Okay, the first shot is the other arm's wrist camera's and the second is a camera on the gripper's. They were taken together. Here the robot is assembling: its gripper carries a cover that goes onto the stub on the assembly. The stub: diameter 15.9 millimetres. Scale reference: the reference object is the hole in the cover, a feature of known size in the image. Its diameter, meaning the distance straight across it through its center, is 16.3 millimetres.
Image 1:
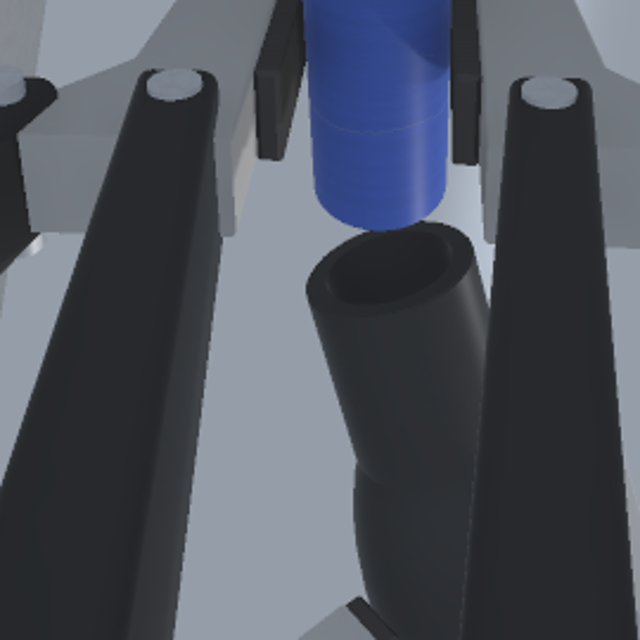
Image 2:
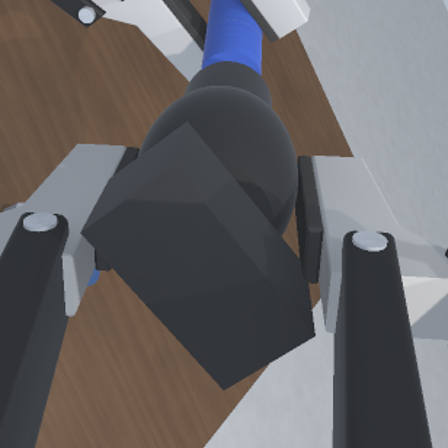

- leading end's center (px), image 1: [388, 265]
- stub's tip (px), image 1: [380, 180]
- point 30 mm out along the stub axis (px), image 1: [382, 341]
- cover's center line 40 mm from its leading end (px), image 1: [461, 523]
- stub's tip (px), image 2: [230, 76]
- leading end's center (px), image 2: [227, 104]
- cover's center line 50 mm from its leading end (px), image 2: [215, 181]
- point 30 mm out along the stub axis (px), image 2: [223, 154]
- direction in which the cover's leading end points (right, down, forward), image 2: [0.06, -0.35, 0.93]
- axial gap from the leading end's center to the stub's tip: 14 mm
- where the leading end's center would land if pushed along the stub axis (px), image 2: [230, 71]
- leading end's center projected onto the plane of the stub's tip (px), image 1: [388, 188]
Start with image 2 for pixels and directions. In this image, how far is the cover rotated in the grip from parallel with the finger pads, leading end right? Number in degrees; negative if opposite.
0
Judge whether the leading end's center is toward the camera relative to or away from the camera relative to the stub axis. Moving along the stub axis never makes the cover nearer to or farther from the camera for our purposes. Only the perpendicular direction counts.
toward
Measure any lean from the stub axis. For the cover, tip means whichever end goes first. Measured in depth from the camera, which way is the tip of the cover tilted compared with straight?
Away from the camera
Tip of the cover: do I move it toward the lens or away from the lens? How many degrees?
Toward the lens, 23°
